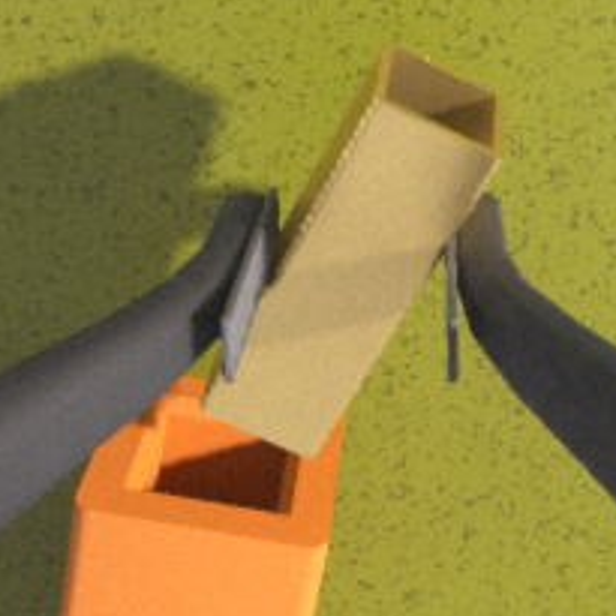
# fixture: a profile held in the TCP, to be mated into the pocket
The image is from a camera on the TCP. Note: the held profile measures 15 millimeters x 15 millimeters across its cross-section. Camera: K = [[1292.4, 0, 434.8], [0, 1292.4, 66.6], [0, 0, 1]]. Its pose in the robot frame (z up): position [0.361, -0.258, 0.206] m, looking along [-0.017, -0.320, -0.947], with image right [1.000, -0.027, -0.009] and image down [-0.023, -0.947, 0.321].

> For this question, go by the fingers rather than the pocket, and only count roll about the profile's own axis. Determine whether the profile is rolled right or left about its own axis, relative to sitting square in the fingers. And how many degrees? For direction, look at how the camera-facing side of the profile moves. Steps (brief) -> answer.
Across its leading end, its midline runs from x=211, y=368 to x=323, y=417
Square in the fingers, that would run from x=210, y=371 to x=324, y=415
So it's rolled about 3° left
=> Left, 3 deg

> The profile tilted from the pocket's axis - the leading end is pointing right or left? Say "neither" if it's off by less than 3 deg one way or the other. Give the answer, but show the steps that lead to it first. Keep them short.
Leading end at x=267, y=393
30 mm back along its center line: x=377, y=207
If it were straight, that would be at x=309, y=168
The difference has a component of 72.9 px right
At about 8.91 px/mm, that's 72.9 / 8.91 = 8.2 mm
Its tail end leans asin(8.2 / 30) = 16° that way, so its leading end points left
=> Left

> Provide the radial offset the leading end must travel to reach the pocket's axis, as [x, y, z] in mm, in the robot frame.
[-4.5, 1.0, -4.6]

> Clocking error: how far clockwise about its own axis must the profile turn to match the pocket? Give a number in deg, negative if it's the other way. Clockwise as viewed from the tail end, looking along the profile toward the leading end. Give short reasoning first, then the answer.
Across its leading end, its midline runs from x=211, y=368 to x=323, y=417
Matched to the pocket, that would run from x=211, y=368 to x=323, y=417
So it's rolled about 0°
=> 0

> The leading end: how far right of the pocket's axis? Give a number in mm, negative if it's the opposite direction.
+4.4

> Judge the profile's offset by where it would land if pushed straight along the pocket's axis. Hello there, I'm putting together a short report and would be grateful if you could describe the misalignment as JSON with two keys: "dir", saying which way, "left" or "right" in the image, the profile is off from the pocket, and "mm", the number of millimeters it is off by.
{"dir": "right", "mm": 4.4}

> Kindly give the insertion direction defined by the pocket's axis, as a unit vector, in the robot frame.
[-0.22, -0.97, 0.00]

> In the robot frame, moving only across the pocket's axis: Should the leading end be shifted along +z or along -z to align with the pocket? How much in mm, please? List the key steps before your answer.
Move right ≈ -4.4 mm, along [0.97, -0.22, -0.04]
Move farther from the camera ≈ 4.8 mm, along [-0.04, 0.01, -1.00]
z: -4.4 × -0.04 + 4.8 × -1.0 = -4.6 mm
=> -z, 4.6 mm

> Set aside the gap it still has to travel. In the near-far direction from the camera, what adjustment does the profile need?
Move it farther from the camera.

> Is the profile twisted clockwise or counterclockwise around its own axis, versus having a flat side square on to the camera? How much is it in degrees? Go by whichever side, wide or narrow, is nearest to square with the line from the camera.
Counterclockwise, 11 deg

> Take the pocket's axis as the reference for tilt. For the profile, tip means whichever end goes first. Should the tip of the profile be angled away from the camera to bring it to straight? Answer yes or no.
no

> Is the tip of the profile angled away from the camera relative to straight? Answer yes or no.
yes

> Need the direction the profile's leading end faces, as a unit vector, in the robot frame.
[-0.48, -0.87, -0.12]

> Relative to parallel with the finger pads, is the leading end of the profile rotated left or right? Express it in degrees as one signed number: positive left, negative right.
+27

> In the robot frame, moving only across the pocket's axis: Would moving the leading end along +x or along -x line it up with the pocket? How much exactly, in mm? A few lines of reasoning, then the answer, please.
Move right ≈ -4.4 mm, along [0.97, -0.22, -0.04]
Move farther from the camera ≈ 4.8 mm, along [-0.04, 0.01, -1.00]
x: -4.4 × 0.97 + 4.8 × -0.04 = -4.5 mm
=> -x, 4.5 mm

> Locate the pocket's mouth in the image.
x=221, y=451

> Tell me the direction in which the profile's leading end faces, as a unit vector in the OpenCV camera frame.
[-0.46, 0.79, 0.40]
